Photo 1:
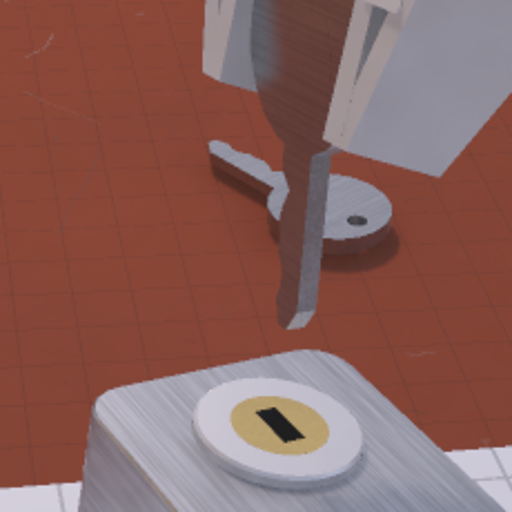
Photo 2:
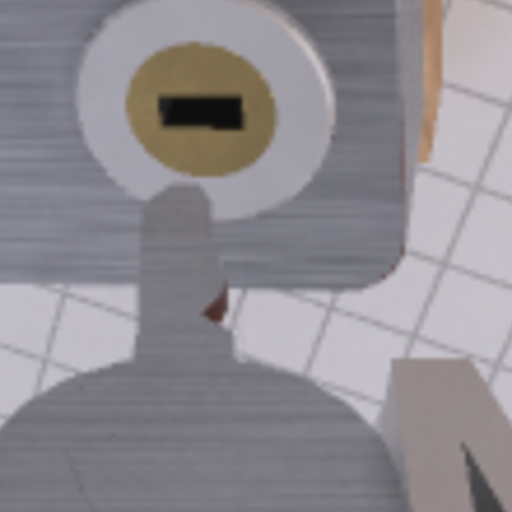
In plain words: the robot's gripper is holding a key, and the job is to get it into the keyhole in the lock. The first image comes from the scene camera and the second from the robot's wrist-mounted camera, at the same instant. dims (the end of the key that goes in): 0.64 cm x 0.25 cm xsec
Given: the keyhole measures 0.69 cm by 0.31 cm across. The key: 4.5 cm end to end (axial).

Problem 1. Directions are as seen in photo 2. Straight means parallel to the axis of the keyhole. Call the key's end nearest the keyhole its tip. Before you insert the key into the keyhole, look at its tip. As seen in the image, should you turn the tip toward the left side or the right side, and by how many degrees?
The right side, 10 degrees
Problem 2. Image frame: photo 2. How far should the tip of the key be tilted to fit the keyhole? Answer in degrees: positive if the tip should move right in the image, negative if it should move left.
+10°
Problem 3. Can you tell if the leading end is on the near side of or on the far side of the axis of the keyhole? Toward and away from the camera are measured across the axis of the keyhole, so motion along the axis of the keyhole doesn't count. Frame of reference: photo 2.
near side
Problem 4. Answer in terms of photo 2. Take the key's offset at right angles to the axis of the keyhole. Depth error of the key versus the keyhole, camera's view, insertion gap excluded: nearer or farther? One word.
nearer
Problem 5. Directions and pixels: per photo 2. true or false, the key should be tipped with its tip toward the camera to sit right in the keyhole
true
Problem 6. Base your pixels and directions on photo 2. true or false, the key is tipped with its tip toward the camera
false
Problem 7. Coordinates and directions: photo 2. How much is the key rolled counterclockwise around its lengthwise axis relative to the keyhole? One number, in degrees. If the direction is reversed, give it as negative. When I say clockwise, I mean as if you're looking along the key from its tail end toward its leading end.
-6
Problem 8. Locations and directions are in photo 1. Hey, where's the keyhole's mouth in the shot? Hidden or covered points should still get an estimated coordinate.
x=279, y=425
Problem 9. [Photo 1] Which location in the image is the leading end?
x=291, y=325
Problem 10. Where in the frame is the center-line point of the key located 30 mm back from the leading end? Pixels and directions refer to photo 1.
x=313, y=74
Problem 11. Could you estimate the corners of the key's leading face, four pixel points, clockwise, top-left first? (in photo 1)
x=277, y=323, x=296, y=321, x=304, y=327, x=285, y=329
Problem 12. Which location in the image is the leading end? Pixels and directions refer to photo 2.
x=186, y=197
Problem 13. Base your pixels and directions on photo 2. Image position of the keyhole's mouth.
x=201, y=111
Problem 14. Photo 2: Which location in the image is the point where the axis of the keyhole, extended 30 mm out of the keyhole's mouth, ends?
x=120, y=333
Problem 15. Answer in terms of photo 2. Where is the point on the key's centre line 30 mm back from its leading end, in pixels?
x=186, y=469
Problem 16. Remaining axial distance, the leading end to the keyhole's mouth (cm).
1.37 cm
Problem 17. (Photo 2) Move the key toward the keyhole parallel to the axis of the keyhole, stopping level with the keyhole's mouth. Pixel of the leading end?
x=217, y=107
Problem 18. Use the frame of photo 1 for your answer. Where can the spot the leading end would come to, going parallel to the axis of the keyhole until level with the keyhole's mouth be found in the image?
x=270, y=419
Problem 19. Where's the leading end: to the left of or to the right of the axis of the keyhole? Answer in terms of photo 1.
left
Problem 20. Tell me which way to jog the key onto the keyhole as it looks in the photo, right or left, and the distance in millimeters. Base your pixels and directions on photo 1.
Right, 1.2 millimeters
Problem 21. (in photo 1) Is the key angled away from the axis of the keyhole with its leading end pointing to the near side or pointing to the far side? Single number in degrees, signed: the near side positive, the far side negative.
8
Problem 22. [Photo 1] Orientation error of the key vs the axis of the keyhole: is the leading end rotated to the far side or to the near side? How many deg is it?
near side, 8°
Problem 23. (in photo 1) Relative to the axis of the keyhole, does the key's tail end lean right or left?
left
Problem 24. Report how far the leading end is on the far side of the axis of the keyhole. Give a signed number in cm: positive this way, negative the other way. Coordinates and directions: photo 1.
0.08
